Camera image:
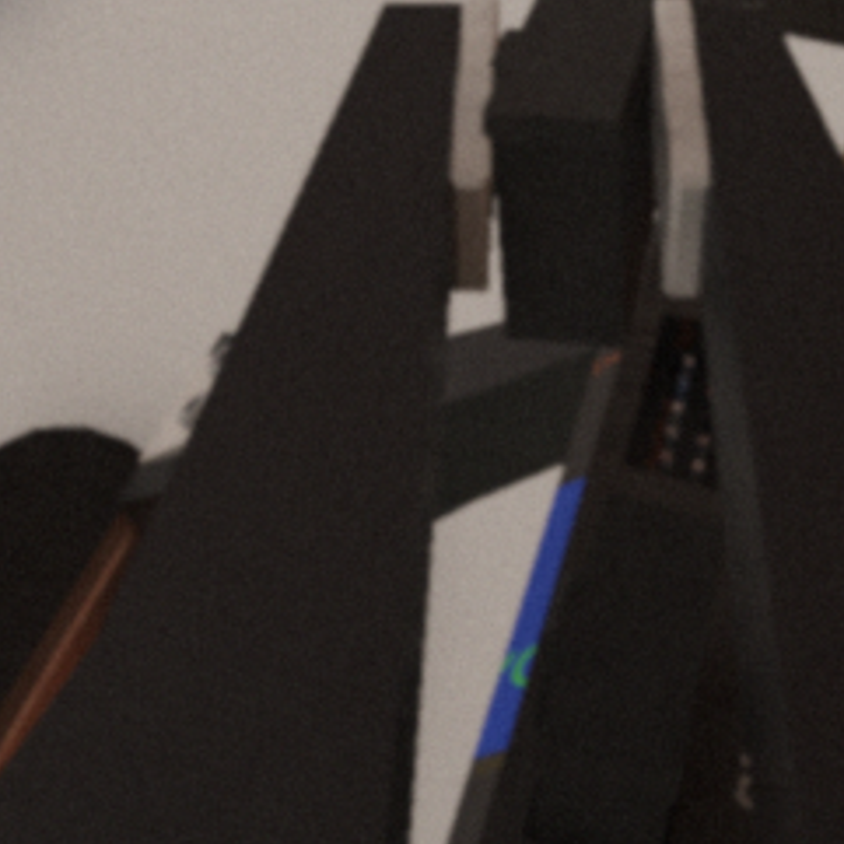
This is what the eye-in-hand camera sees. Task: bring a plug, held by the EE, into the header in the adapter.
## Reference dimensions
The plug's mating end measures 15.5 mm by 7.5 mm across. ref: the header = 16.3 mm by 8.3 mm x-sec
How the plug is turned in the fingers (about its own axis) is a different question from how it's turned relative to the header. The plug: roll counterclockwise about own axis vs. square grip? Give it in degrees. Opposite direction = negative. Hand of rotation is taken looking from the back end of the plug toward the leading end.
-11
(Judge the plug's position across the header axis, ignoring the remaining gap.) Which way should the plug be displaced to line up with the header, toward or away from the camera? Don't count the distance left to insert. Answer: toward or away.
away
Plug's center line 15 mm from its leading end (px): (577, 64)
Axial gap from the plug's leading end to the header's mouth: 22 mm
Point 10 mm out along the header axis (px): (713, 300)
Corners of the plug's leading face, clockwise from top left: (554, 198), (659, 206), (625, 352), (504, 341)
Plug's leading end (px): (587, 269)
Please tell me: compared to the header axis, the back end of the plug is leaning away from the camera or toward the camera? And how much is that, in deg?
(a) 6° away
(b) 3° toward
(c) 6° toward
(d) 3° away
a
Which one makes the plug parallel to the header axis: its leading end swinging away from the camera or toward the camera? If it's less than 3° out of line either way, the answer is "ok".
Away
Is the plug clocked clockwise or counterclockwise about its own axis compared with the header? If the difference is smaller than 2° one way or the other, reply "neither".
Counterclockwise
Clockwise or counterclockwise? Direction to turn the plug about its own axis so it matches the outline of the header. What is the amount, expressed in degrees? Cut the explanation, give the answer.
Clockwise, 3°
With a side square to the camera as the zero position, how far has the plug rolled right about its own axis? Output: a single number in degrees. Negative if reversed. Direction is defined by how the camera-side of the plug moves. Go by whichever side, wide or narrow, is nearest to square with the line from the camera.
-12
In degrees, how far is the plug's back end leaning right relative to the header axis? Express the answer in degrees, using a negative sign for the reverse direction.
-9
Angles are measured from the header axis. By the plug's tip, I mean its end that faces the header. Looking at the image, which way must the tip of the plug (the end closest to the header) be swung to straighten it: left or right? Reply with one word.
left
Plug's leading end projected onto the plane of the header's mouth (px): (554, 505)
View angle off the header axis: 44°
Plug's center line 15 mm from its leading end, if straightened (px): (612, 82)
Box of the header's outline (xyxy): [622, 311, 761, 495]
